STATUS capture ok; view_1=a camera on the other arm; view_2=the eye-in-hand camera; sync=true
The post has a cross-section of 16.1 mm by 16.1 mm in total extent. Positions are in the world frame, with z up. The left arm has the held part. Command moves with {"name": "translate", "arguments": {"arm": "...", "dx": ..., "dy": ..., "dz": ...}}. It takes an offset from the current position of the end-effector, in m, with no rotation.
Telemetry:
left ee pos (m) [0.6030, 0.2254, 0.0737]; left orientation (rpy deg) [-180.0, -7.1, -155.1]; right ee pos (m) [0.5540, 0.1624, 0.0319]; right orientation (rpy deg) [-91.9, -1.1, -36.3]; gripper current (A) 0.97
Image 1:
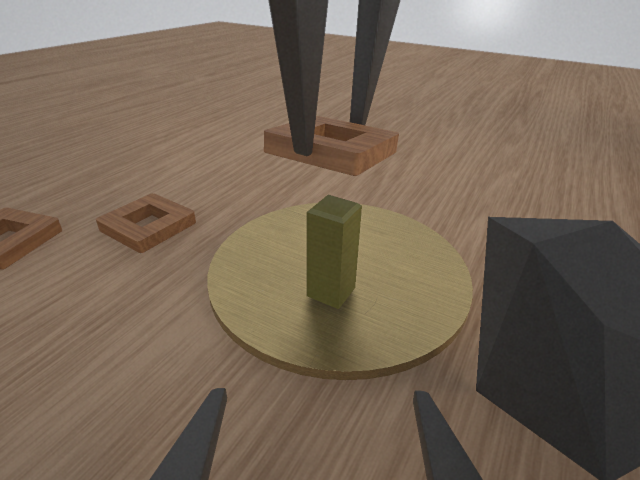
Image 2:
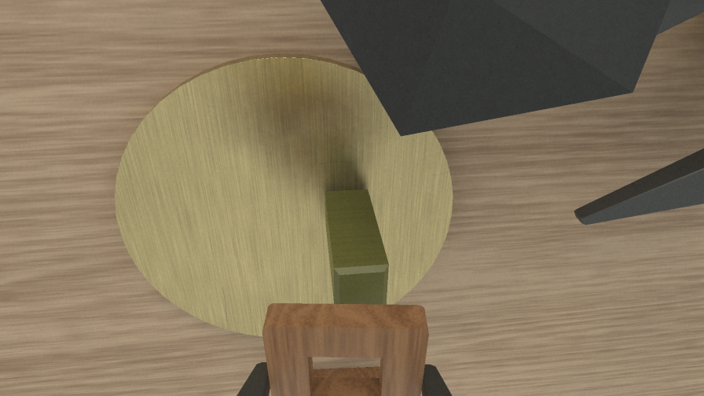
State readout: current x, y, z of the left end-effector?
[0.6030, 0.2254, 0.0737]
